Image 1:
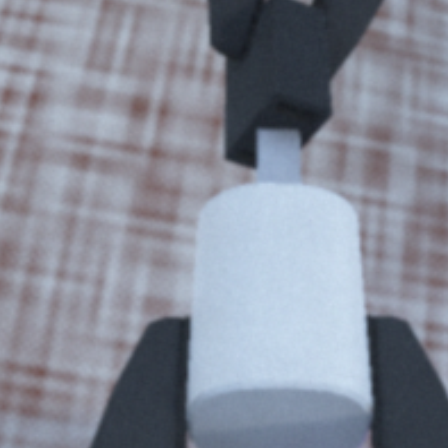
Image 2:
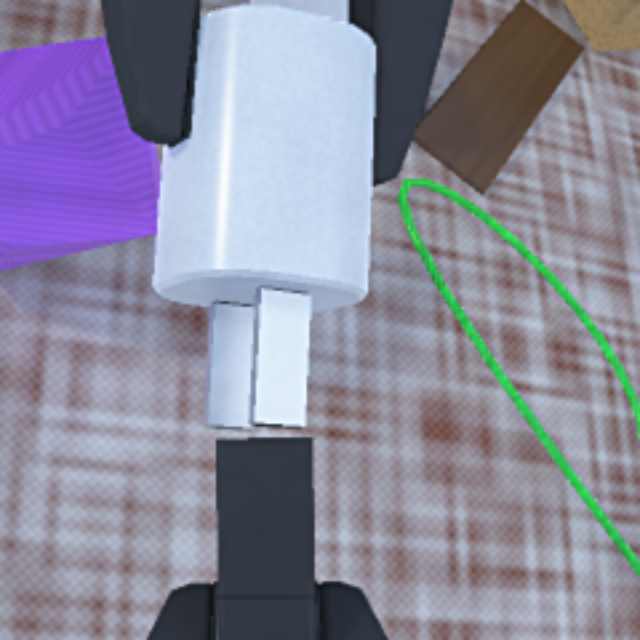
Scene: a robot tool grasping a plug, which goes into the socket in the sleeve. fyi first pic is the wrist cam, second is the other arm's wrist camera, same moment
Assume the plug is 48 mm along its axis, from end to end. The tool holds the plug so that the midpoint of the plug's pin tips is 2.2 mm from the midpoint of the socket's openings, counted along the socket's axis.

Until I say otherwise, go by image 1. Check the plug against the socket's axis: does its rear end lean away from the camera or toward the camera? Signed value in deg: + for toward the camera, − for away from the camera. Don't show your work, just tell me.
5

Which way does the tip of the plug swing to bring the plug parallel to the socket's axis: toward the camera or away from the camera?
toward

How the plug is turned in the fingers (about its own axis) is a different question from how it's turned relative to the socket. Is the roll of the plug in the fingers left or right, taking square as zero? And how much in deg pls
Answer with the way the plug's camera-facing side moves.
right, 3°

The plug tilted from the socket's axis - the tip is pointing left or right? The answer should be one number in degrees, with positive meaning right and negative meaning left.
1

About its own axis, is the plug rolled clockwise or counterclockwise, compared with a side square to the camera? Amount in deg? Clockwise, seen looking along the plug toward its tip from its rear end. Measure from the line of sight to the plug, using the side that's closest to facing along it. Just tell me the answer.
clockwise, 3°

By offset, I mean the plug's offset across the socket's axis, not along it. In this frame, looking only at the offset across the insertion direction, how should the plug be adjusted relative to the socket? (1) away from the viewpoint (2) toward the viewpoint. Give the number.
2

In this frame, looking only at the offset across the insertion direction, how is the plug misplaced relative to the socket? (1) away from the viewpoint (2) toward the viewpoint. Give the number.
1

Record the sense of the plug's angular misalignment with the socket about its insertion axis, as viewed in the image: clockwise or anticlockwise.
anticlockwise

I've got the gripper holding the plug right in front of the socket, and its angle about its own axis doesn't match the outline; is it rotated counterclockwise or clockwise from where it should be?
It's rotated 27° counterclockwise from where it should be.

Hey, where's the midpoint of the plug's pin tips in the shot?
(276, 160)

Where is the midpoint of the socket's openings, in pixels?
(276, 136)

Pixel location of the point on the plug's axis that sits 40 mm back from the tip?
(278, 379)

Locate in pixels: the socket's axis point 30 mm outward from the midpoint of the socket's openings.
(282, 301)

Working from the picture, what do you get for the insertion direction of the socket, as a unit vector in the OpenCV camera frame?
[-0.05, -0.81, 0.59]

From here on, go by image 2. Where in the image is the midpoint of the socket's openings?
(264, 445)

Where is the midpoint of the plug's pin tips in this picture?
(251, 428)

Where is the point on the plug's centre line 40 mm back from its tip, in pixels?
(269, 103)

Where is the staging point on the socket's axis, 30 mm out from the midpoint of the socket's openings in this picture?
(262, 194)

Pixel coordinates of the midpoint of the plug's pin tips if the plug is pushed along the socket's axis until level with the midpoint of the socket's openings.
(252, 447)

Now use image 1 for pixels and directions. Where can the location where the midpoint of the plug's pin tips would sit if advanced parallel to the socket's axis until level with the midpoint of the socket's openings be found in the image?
(276, 149)

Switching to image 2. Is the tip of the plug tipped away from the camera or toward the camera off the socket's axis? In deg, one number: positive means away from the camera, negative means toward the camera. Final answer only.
4

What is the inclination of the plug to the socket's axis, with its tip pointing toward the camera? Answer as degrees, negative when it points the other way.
-4

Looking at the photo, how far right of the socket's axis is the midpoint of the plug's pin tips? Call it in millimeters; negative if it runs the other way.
-1.5

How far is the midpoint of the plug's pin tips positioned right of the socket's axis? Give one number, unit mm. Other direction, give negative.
-1.5
